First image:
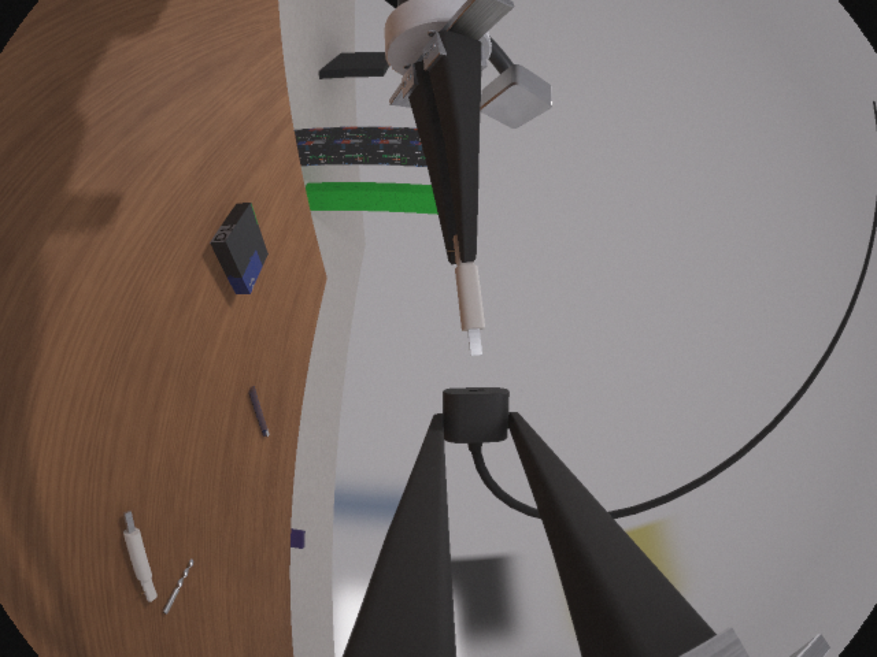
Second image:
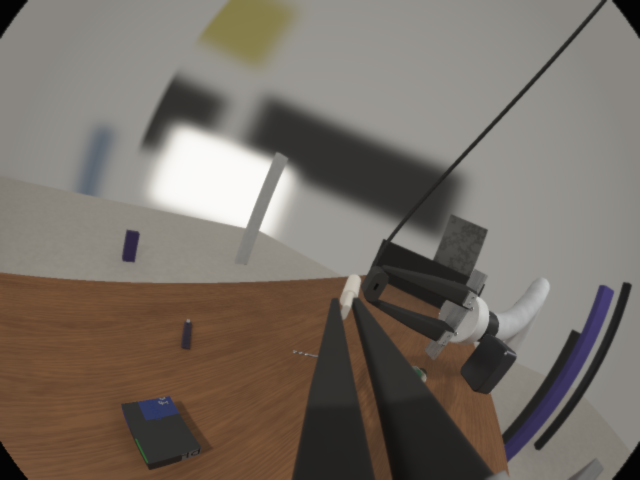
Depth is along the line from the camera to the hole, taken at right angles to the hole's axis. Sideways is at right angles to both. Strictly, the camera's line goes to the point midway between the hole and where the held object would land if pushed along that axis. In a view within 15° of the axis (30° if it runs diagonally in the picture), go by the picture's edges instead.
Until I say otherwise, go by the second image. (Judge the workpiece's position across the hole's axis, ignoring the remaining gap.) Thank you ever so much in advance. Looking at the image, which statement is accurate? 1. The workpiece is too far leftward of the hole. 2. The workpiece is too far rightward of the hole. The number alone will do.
1
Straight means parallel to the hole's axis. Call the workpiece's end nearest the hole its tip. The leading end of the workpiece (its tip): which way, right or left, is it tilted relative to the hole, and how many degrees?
Right, 9.9°
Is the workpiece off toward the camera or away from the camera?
toward the camera
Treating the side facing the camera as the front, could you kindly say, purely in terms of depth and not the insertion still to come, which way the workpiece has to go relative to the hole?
Toward the back
